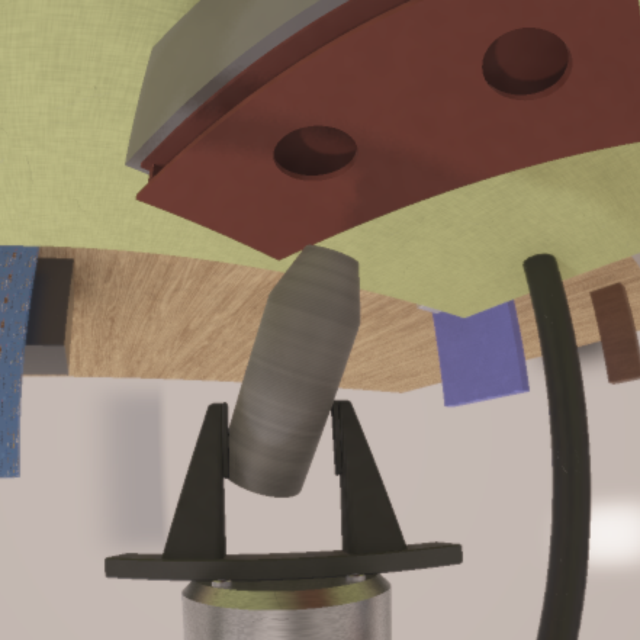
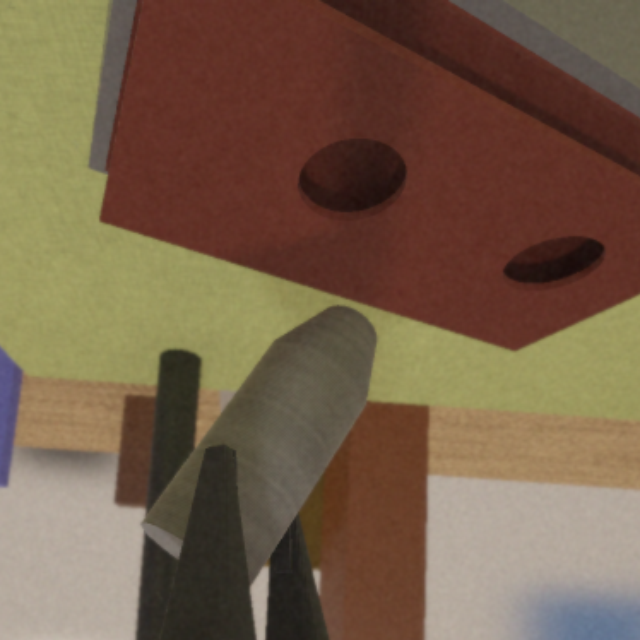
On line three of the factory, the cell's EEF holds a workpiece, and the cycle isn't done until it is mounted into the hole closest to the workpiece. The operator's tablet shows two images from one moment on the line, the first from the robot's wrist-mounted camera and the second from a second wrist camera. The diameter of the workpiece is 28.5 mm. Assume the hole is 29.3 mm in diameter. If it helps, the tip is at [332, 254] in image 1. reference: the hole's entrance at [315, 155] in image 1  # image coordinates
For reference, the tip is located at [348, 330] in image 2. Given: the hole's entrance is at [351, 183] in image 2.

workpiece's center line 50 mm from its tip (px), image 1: [281, 409]
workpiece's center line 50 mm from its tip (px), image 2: [247, 479]
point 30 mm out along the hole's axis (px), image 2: [347, 284]
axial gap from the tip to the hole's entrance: 43 mm
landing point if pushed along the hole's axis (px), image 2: [354, 185]
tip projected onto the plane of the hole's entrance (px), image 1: [318, 154]

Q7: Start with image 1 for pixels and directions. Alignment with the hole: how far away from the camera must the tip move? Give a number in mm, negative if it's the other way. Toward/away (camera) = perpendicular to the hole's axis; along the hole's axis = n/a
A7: +1

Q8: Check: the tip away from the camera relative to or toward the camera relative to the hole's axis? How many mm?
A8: toward, 1 mm

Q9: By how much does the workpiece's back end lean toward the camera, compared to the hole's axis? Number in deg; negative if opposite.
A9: -19

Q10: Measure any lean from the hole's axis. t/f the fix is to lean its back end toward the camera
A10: true

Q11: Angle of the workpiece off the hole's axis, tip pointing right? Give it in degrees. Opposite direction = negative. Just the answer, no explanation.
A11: +24

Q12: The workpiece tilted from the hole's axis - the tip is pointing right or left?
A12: right

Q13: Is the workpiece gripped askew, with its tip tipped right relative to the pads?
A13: yes

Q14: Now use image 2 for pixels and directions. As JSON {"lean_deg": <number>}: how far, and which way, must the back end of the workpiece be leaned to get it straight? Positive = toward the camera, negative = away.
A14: {"lean_deg": -15}

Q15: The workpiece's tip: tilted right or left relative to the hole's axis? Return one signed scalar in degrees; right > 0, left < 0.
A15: +26

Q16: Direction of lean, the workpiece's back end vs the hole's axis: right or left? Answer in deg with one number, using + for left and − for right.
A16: +26
